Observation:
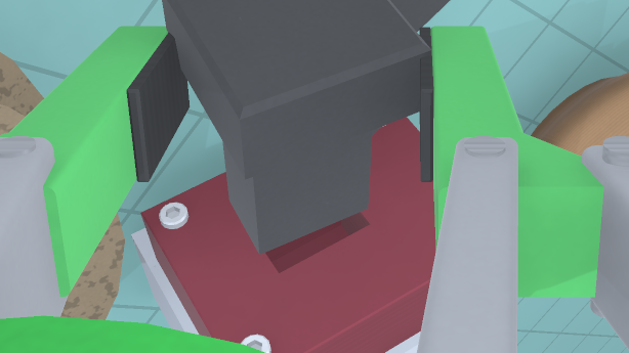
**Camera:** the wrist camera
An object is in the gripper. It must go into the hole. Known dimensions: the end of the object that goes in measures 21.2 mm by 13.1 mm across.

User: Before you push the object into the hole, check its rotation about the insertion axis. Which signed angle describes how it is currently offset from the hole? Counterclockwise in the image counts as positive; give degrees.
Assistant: -3.2°

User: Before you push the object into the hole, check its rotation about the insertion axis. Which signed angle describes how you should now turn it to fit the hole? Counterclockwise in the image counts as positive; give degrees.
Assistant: +3.2°

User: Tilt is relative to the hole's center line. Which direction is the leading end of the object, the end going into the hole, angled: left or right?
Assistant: left

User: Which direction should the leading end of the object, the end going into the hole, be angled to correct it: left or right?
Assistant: right

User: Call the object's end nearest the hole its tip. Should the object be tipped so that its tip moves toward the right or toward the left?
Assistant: Its tip should move toward the right.

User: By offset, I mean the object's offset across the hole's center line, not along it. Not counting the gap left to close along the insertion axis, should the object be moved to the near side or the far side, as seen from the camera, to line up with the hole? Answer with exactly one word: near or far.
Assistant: far

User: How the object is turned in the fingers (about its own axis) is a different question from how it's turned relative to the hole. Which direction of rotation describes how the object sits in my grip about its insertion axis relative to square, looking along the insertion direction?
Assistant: Counterclockwise

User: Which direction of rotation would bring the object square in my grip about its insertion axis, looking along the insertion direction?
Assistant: Clockwise

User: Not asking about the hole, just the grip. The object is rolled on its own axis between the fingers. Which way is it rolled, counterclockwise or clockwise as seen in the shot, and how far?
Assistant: Counterclockwise, 30.5°
